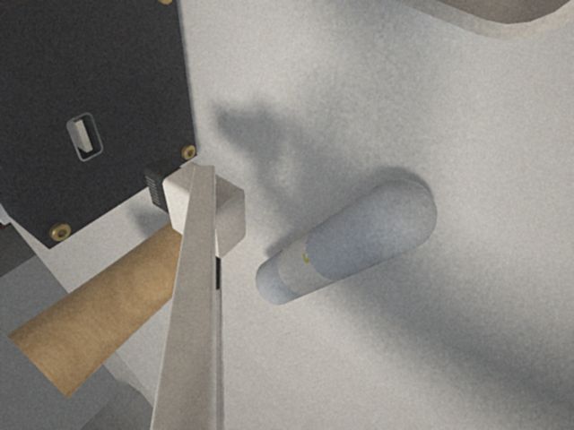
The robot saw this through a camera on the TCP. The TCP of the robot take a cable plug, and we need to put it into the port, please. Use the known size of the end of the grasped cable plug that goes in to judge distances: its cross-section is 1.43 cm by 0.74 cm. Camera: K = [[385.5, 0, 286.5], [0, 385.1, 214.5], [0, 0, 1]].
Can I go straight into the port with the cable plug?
Yes. It's lined up and straight, so guide it straight in.

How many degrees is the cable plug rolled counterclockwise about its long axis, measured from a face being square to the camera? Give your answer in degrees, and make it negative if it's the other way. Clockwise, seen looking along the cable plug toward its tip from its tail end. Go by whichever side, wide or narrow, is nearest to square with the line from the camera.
-34.2

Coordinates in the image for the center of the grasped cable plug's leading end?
(158, 181)

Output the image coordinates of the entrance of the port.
(85, 137)

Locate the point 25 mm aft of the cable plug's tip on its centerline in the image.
(221, 219)

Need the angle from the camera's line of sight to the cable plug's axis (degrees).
49.1 degrees

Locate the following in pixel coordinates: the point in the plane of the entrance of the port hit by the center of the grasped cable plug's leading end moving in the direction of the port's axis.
(85, 137)

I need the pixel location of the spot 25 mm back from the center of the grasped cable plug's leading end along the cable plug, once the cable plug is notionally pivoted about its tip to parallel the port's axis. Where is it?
(221, 219)

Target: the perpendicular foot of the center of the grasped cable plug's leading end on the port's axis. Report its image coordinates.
(158, 180)
